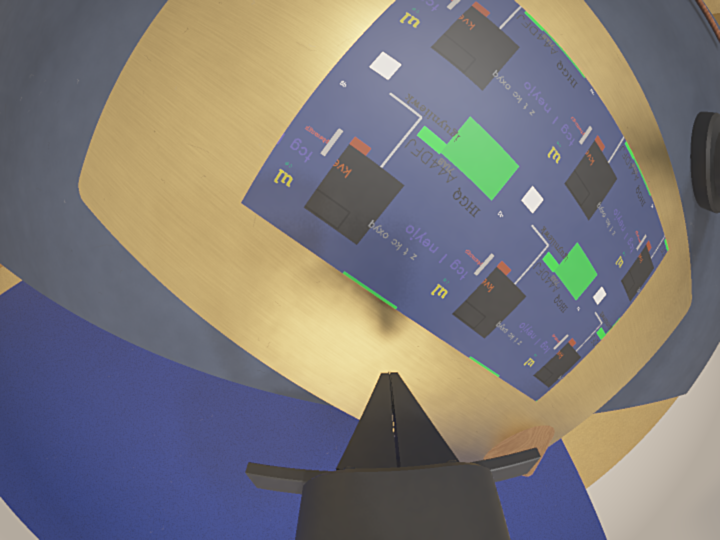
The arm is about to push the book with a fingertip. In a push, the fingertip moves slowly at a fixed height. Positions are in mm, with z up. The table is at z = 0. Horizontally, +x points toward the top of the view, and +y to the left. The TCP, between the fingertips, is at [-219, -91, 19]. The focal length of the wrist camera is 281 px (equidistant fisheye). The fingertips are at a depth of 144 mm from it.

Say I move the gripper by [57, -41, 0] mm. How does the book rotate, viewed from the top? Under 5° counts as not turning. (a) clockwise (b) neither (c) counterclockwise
b

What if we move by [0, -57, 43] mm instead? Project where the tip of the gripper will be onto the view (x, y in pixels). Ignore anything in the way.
[512, 429]

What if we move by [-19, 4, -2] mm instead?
[379, 396]

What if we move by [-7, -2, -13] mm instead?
[391, 369]

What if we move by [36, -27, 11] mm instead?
[454, 334]

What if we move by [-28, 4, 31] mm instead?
[380, 451]

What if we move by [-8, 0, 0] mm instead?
[388, 386]
